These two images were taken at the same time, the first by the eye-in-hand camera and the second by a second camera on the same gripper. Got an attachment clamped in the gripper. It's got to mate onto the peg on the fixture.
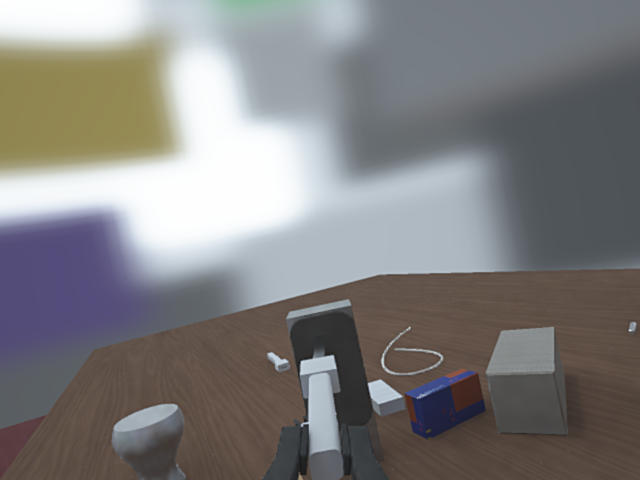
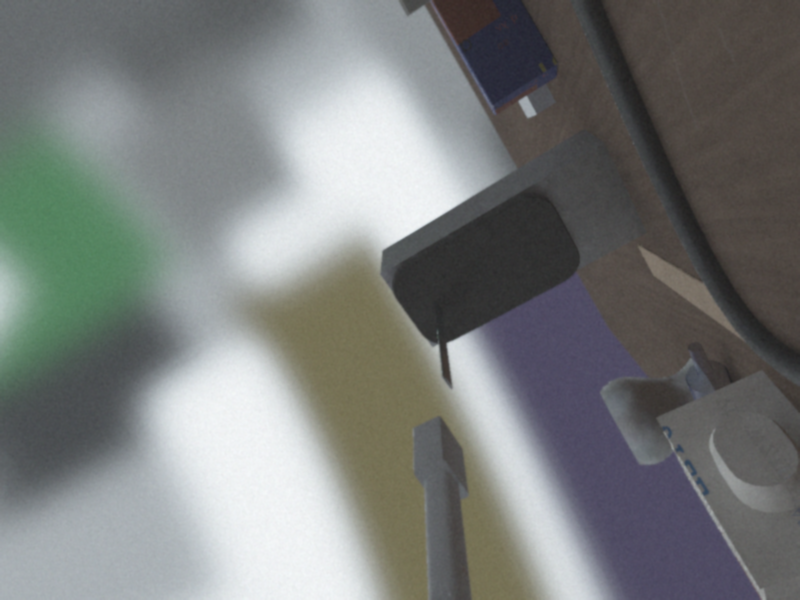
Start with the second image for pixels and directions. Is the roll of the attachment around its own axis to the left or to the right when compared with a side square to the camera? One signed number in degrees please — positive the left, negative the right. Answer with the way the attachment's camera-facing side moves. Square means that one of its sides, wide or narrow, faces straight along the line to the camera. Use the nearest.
25.3
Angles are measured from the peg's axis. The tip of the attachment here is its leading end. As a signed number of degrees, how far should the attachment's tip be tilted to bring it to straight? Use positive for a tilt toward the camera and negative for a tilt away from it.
+2.1°
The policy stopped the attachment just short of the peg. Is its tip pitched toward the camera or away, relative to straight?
Its tip is pitched away from the camera.
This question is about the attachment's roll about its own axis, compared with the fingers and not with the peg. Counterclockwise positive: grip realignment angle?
-9.5°
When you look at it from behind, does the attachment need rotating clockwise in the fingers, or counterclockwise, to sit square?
clockwise
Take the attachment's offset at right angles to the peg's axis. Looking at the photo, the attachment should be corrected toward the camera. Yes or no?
Yes
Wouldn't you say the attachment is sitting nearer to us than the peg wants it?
No
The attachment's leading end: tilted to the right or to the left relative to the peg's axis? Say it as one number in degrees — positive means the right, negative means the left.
0.1
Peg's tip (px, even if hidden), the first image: [318, 361]
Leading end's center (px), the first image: [319, 368]
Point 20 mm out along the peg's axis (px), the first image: [318, 374]
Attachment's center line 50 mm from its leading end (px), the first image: [322, 414]
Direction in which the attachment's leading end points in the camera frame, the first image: [-0.03, -0.01, 1.00]
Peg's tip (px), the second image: [447, 383]
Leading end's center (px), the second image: [438, 438]
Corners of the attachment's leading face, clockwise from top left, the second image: [412, 427], [439, 414], [463, 449], [436, 461]
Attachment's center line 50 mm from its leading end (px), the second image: [448, 577]
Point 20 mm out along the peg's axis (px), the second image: [451, 419]
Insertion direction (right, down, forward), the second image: [0.01, -0.45, 0.89]
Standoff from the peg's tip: 27.6 mm
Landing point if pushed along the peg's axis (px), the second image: [433, 386]
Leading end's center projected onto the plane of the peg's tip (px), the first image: [319, 352]
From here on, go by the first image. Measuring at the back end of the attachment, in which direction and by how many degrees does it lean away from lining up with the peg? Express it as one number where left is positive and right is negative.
-2.0°
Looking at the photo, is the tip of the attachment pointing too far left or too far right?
It's pointing too far left.
